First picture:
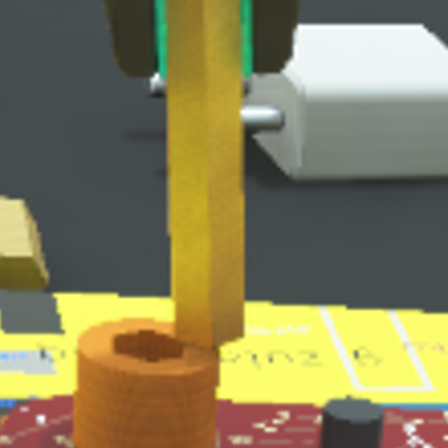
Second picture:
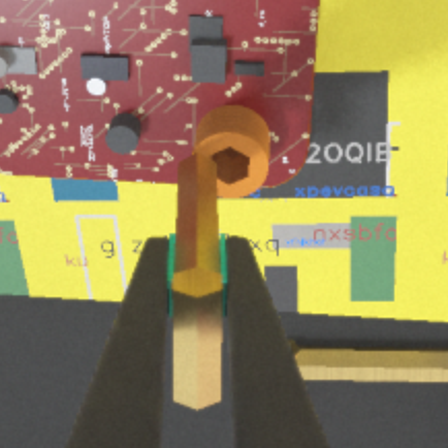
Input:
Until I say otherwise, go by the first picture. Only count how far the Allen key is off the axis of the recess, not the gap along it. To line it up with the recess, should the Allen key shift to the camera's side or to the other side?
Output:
the camera's side
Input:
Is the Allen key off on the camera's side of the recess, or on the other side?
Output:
the other side
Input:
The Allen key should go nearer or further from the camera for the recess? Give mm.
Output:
Nearer, 1.2 mm.
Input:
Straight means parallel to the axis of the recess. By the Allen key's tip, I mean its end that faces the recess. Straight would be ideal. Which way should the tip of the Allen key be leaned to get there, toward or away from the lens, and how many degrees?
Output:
Toward the lens, 7°
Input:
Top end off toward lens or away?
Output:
toward
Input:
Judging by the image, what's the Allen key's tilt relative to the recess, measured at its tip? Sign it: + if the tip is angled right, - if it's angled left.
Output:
5°
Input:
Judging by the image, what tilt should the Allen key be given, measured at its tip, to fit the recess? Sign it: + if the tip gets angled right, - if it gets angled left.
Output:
-5°
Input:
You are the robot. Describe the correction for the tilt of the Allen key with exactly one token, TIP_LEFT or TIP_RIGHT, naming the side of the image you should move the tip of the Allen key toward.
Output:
TIP_LEFT
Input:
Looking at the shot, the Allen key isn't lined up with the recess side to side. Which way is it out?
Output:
Right
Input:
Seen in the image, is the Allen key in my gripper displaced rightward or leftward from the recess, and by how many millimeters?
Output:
Rightward, 7.1 mm
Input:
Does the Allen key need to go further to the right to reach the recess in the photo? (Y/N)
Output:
N
